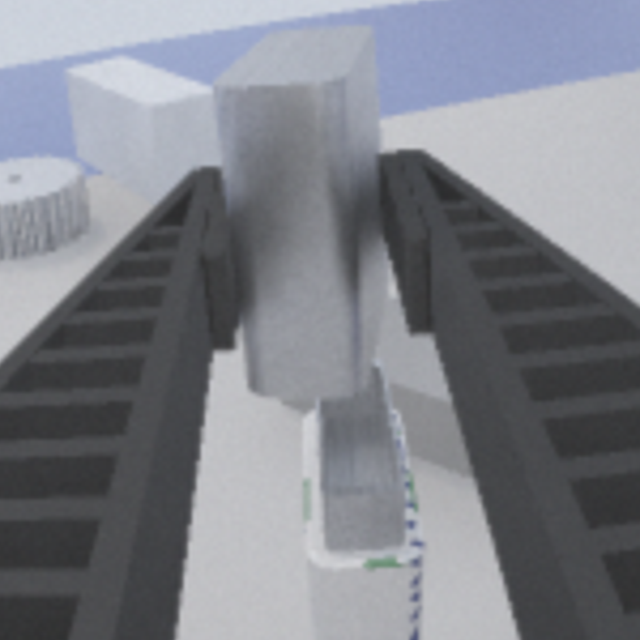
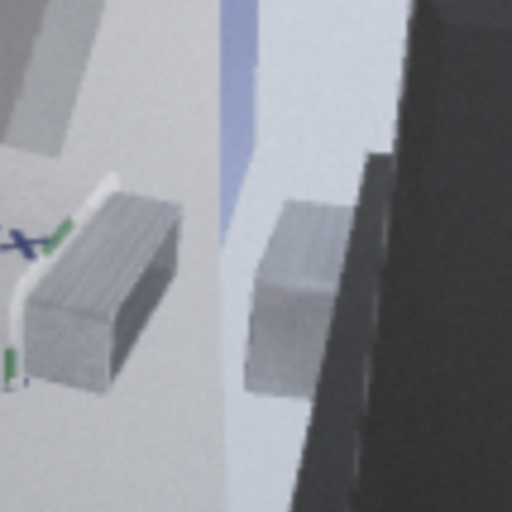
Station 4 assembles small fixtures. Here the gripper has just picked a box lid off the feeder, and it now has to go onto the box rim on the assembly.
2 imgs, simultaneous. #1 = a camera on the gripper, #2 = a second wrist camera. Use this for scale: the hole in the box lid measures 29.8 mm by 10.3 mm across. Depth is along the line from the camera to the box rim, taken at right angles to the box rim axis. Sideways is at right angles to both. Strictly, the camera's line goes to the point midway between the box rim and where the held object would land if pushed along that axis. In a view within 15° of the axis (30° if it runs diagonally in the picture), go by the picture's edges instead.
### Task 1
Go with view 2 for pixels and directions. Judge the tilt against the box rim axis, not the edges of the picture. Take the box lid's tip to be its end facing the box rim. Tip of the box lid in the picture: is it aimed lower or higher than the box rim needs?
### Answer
lower

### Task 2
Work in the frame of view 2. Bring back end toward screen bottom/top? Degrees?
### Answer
Toward screen bottom, 2°

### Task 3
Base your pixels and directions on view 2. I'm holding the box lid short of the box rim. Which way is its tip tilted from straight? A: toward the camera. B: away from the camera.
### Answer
A

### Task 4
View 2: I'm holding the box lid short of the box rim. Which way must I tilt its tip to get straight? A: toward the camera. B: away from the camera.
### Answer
B

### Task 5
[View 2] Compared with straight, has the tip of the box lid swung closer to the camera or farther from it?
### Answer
closer

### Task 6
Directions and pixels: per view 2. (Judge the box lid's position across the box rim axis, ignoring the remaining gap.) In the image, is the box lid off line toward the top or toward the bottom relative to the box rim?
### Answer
Toward the top

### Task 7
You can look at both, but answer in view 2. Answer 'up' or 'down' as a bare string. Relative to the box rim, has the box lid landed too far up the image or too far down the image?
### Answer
up
